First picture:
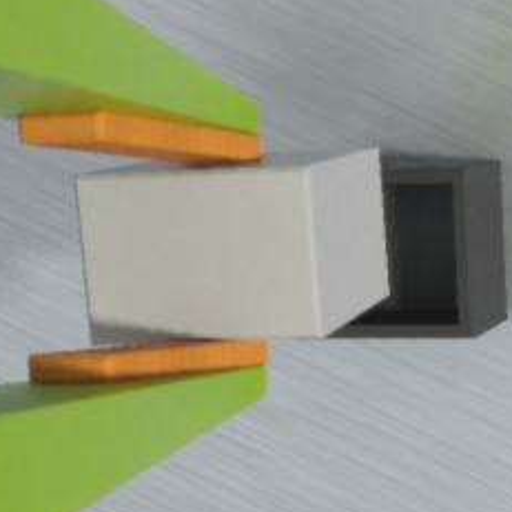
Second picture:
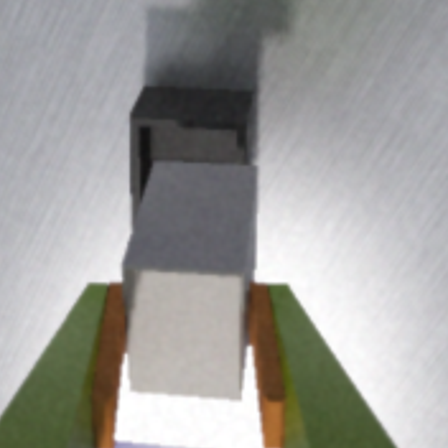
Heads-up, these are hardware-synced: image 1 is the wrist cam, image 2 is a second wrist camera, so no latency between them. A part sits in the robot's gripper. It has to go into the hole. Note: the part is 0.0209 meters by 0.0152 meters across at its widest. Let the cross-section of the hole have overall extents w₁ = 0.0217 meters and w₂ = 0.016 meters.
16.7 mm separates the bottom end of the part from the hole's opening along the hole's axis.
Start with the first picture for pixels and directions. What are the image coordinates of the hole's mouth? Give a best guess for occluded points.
[362, 255]
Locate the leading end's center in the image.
[284, 225]
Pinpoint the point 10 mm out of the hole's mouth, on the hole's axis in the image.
[331, 265]
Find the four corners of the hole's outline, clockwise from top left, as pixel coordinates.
[266, 185], [452, 182], [459, 324], [275, 325]
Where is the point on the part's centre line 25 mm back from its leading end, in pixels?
[206, 254]
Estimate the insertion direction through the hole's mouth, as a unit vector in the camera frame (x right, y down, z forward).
[0.17, -0.16, 0.97]
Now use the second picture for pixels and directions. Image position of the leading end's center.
[207, 222]
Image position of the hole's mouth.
[186, 188]
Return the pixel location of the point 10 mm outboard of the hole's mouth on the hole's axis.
[179, 214]
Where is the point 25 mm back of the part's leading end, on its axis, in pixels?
[185, 325]
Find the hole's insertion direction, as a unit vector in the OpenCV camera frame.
[0.14, -0.41, 0.90]
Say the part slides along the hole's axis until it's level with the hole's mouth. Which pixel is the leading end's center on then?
[216, 177]
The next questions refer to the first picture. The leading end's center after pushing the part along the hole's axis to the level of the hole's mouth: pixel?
[340, 211]
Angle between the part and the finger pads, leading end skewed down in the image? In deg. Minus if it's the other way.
-7
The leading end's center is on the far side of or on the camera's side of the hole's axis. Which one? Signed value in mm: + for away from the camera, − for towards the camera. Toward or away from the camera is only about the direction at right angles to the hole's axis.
1.0
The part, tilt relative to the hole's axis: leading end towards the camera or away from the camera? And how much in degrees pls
Away, 5°
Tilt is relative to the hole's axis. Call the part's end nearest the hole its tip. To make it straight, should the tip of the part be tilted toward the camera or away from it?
The tip should be tilted 5° toward the camera.
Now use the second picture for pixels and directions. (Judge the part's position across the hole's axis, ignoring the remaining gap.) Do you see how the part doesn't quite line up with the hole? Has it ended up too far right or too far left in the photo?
It's ended up too far right.
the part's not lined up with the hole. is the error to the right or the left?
to the right
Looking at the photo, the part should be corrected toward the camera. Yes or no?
No
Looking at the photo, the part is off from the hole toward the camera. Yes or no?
Yes
